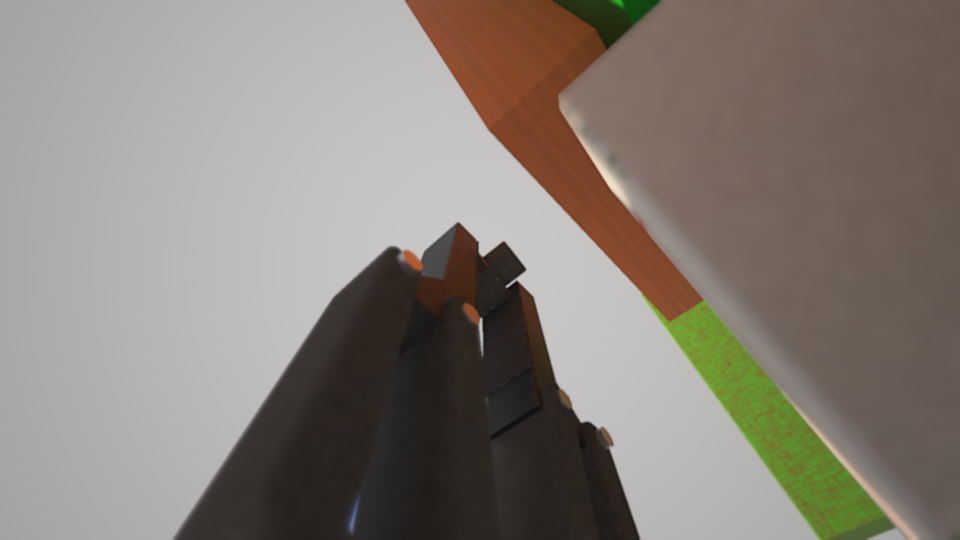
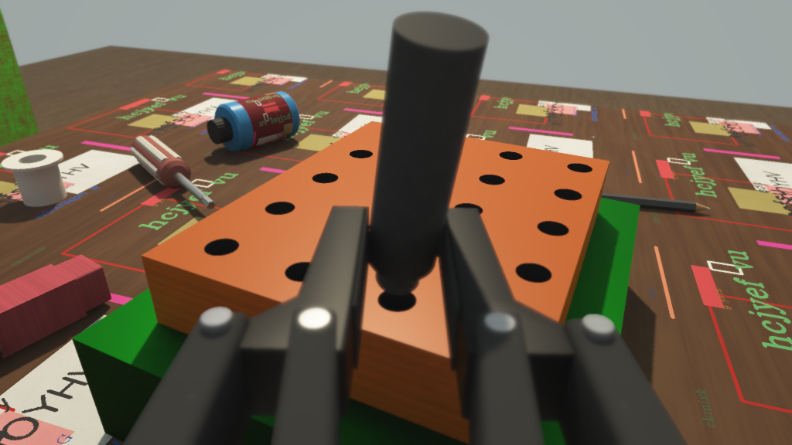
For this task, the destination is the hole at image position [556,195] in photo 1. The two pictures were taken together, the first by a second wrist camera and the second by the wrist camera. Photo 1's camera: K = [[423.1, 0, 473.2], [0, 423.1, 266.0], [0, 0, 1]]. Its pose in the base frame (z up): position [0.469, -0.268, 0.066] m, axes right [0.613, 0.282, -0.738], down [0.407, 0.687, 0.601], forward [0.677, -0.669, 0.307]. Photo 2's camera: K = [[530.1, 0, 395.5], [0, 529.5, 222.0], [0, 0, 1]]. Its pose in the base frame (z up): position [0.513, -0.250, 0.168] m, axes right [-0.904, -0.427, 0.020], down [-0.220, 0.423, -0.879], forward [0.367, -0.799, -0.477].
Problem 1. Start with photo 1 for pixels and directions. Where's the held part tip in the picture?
[515, 255]
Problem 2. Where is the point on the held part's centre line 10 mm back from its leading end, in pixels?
[488, 276]
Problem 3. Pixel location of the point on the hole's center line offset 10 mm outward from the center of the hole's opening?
[531, 215]
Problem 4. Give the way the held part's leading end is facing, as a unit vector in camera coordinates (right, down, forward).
[0.78, -0.61, -0.07]
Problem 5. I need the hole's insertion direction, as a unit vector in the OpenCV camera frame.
[0.74, -0.60, -0.31]
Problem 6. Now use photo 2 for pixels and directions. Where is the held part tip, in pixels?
[397, 279]
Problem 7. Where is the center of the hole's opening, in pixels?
[397, 299]
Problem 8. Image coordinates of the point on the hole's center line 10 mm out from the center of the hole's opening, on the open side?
[397, 271]
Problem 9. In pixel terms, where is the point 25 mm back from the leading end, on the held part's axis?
[410, 201]
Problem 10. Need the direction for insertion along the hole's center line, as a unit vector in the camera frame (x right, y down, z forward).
[-0.02, 0.88, 0.48]
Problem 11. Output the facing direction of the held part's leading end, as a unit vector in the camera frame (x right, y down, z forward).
[-0.12, 0.75, 0.65]
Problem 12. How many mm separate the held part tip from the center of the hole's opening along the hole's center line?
18.7 mm
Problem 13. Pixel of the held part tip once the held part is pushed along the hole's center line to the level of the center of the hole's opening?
[395, 337]
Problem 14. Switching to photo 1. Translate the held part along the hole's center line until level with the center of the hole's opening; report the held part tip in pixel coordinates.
[567, 213]
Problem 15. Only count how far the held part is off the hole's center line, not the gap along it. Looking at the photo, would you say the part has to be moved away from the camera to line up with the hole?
Yes
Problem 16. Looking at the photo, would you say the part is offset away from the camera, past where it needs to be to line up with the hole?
No
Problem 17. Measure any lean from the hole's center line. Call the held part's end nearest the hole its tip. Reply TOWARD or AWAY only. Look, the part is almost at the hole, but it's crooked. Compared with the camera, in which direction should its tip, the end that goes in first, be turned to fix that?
TOWARD
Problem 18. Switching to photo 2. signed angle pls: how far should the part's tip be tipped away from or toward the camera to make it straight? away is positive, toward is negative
-12°
